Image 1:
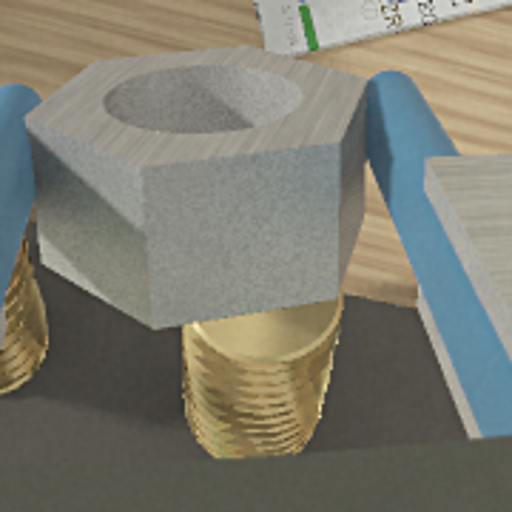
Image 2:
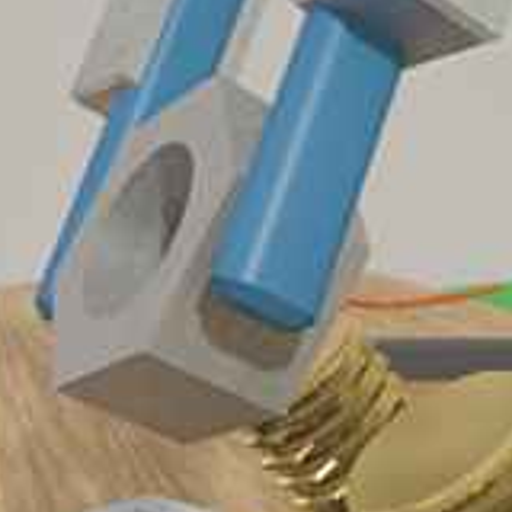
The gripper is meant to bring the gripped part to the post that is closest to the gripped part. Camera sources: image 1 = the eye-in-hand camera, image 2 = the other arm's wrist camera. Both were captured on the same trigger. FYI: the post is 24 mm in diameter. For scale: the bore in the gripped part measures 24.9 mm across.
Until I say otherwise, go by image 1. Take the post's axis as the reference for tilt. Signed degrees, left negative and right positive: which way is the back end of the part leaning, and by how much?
-4°
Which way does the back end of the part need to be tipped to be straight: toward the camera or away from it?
The back end needs to be tipped toward the camera.
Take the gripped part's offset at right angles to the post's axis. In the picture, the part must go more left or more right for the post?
More right
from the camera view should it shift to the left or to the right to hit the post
to the right
